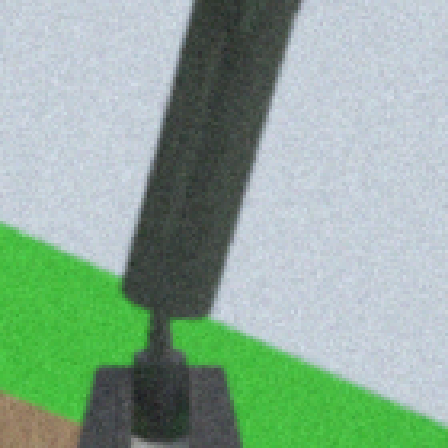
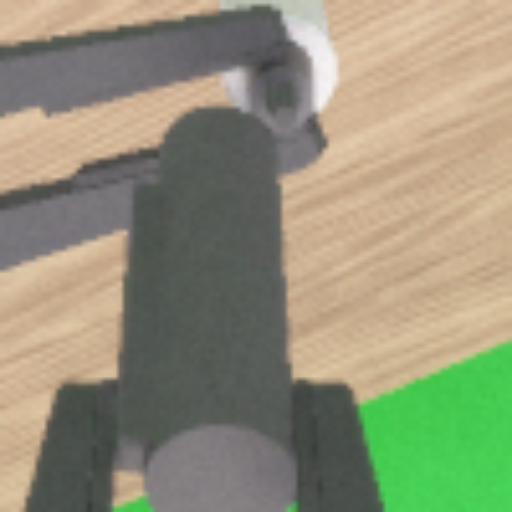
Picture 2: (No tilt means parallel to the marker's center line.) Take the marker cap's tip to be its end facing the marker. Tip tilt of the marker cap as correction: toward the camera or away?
As correction, the tip should be tilted 15° away from the camera.

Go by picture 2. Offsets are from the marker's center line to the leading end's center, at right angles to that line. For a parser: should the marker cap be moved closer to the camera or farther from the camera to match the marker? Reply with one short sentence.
It should be moved closer to the camera.

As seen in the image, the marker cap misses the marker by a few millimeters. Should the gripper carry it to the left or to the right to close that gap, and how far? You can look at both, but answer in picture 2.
To the right, 6 mm

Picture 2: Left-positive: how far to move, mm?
-6 mm

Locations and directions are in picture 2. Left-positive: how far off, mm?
6 mm
